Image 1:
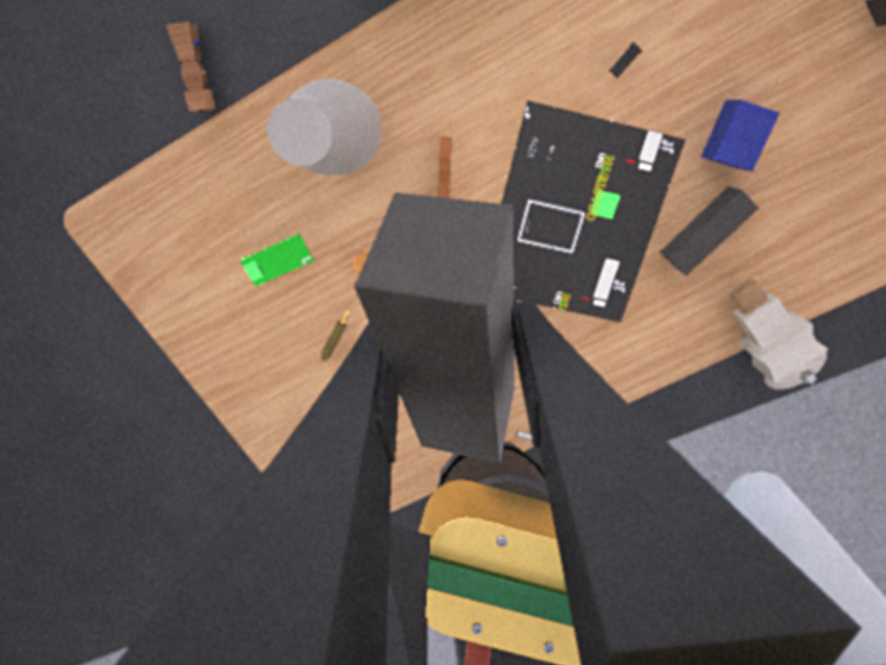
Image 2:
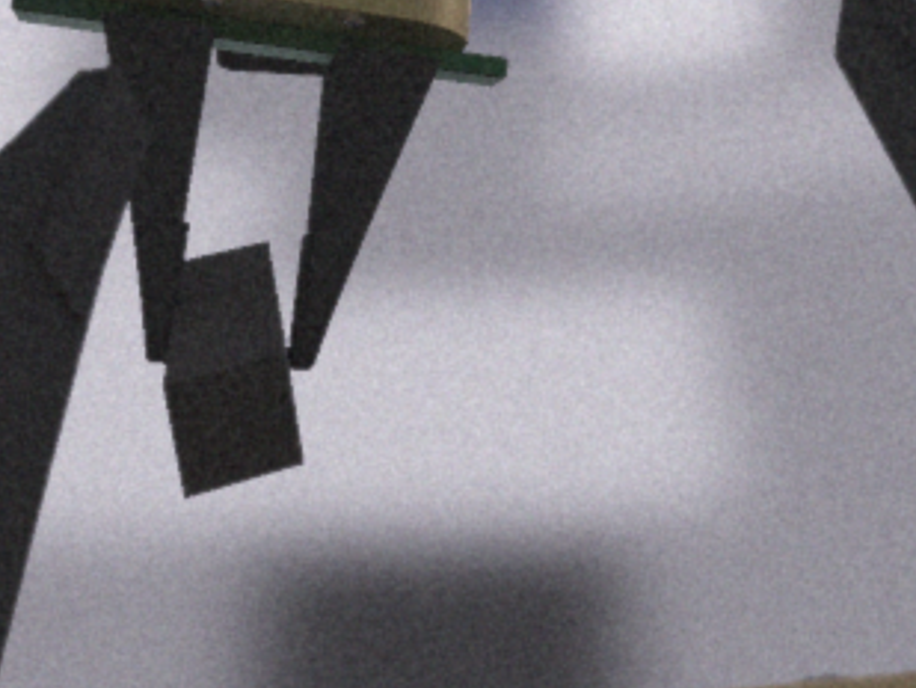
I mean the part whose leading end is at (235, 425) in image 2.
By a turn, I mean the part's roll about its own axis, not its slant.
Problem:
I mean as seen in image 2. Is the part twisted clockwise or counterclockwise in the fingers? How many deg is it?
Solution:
18° counterclockwise

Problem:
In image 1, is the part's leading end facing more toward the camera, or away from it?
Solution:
Away
